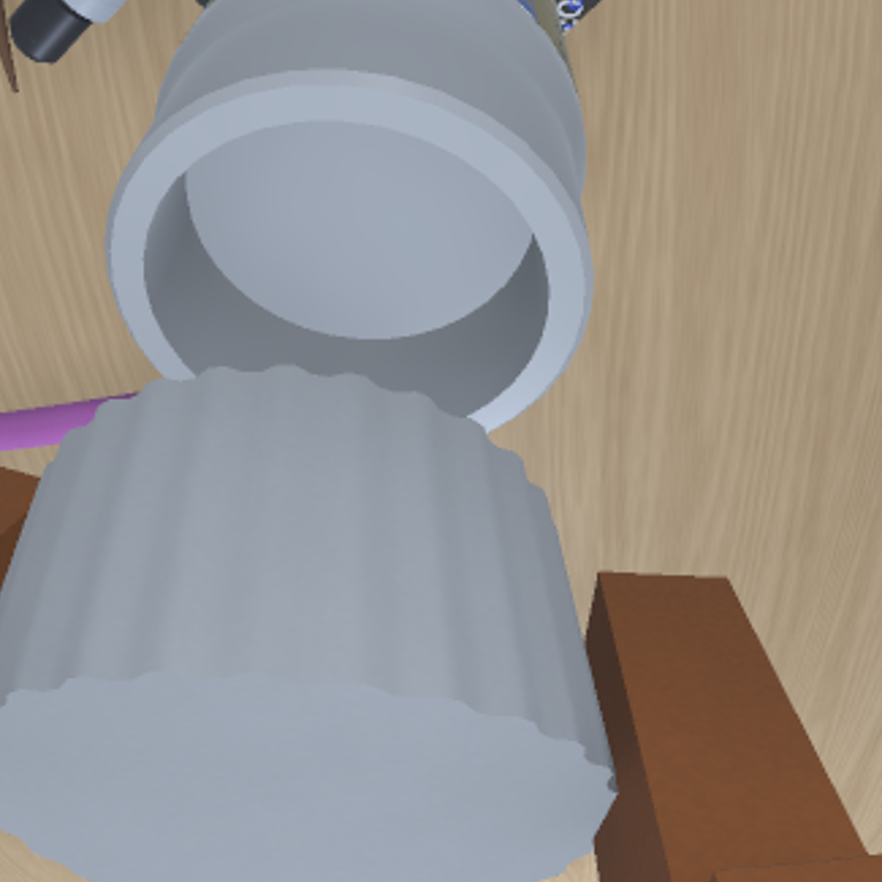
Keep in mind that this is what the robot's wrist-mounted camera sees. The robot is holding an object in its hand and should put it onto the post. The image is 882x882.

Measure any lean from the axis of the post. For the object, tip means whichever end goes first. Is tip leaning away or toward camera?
away
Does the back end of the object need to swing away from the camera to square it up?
Yes
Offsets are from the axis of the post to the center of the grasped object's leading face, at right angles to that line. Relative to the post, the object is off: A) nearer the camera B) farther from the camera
B
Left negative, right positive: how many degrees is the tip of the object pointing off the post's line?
-4°
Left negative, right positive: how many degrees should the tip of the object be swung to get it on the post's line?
4°
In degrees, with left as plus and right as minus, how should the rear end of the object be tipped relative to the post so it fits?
+4°
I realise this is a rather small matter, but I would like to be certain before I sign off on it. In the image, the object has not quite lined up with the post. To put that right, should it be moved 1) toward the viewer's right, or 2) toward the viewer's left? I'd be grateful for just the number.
1
